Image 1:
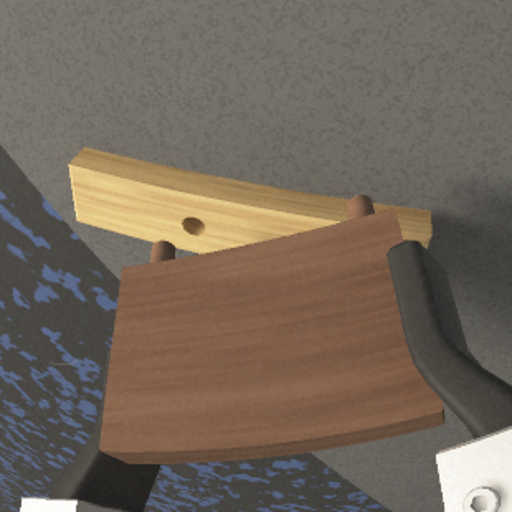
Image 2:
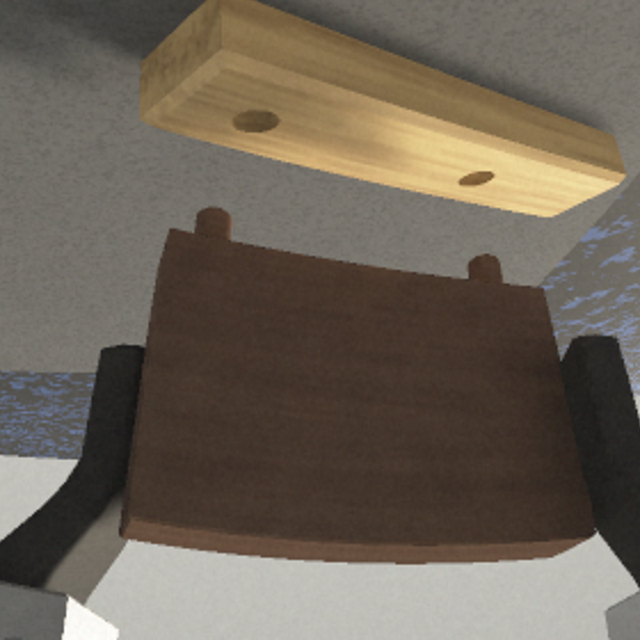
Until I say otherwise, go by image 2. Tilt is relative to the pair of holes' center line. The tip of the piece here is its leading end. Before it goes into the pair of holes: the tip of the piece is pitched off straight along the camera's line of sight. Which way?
Away from the lens
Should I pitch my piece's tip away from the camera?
No.
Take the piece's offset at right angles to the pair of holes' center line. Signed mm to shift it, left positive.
-5.7 mm
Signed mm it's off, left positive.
5.7 mm
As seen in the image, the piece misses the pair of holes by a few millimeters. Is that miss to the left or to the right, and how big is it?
To the left, 5.7 mm
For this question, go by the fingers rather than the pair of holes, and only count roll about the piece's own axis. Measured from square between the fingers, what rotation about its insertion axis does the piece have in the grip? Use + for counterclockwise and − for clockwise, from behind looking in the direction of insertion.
-17°
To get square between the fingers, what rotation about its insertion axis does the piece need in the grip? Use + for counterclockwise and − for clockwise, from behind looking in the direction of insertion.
17°
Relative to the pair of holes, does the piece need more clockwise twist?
Yes.
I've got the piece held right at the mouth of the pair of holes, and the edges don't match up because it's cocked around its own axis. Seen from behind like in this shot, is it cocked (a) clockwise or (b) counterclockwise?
b
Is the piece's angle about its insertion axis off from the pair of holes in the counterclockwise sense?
Yes.
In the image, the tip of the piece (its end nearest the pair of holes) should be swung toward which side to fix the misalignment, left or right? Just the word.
left
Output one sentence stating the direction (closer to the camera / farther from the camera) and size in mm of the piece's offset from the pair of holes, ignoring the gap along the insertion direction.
The piece is 12.6 mm farther from the camera.
